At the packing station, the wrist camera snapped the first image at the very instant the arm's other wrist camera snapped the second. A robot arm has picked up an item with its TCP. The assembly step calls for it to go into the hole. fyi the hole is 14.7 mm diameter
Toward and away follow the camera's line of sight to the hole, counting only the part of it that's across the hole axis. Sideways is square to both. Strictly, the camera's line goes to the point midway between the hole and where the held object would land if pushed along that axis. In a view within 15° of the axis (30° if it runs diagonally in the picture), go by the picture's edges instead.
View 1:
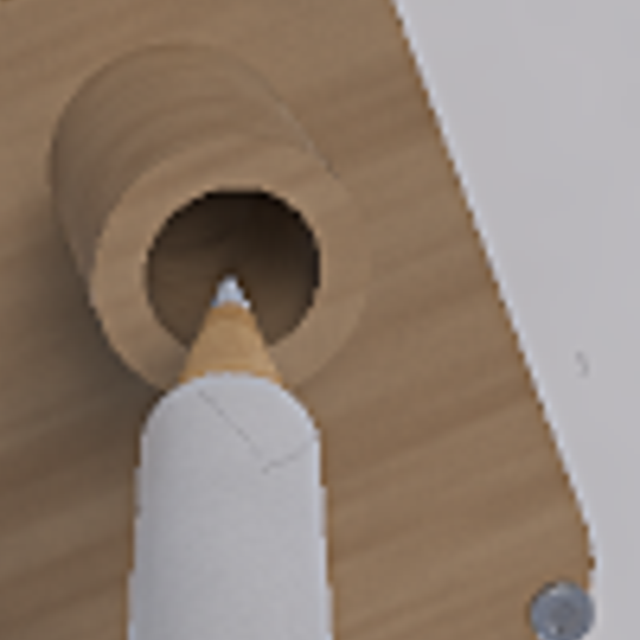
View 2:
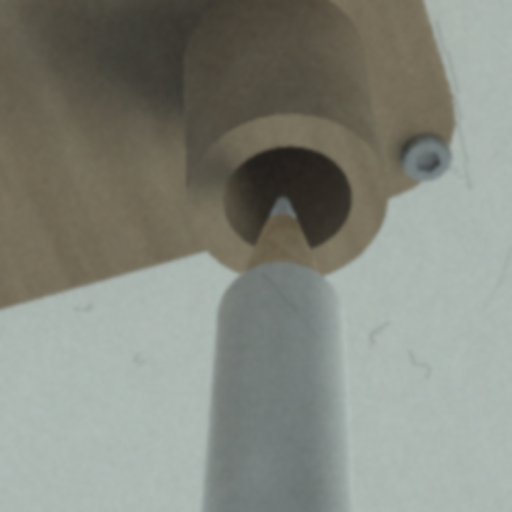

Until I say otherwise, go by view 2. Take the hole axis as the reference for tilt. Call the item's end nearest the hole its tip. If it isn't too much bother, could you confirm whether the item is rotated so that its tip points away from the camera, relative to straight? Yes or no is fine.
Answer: Yes
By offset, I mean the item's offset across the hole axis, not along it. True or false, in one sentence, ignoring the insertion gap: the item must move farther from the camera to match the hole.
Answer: True, it must move farther from the camera.
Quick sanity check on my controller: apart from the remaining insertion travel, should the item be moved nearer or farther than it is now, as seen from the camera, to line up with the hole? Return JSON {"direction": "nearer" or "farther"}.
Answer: {"direction": "farther"}
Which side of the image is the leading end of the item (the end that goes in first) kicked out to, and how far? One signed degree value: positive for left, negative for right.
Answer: -2°
